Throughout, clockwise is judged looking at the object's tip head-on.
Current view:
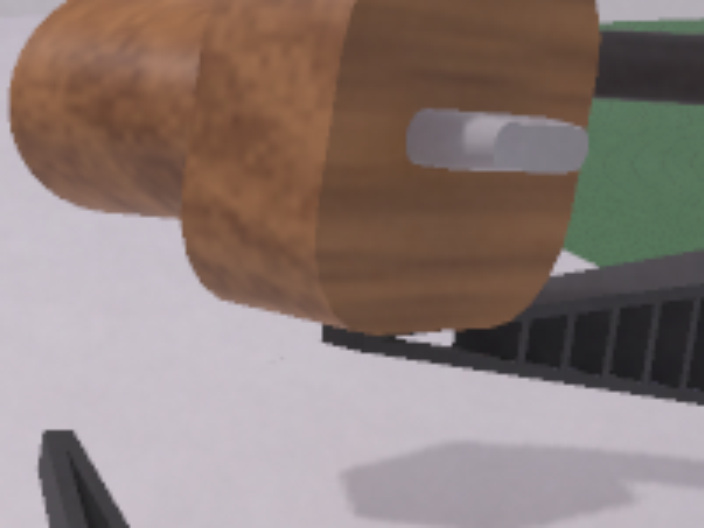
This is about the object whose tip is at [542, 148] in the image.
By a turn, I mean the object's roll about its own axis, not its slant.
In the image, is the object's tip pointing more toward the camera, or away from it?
Toward
